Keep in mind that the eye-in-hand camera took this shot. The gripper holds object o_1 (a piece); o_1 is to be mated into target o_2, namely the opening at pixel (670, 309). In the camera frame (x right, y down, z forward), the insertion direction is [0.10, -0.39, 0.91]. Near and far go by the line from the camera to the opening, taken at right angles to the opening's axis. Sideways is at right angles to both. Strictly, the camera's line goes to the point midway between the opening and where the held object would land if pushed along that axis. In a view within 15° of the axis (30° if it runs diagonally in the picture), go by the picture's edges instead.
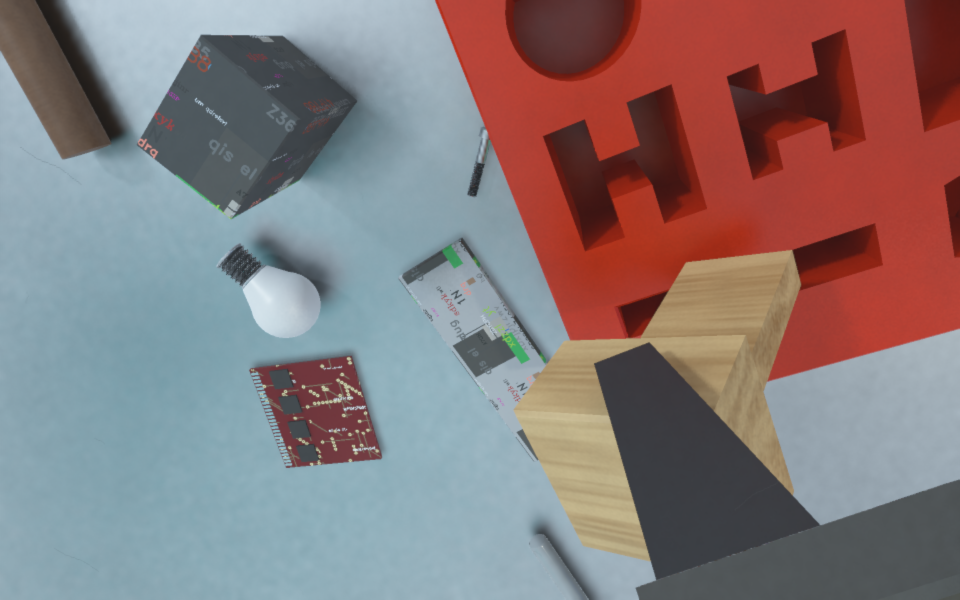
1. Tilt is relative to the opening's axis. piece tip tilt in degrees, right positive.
30
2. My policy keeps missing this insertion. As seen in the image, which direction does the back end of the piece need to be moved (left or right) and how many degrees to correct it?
Right, 30 degrees
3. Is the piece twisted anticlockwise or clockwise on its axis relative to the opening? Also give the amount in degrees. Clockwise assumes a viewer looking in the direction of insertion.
anticlockwise, 1 degree
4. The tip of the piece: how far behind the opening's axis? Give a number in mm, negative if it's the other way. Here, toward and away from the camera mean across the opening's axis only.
-4.8
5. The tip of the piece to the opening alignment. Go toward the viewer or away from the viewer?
away
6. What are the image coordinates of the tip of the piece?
[741, 273]
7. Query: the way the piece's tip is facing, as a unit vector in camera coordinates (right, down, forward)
[0.53, -0.55, 0.65]
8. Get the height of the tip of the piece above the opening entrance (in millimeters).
10.3 mm
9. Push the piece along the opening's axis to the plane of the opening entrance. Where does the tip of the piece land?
[731, 261]
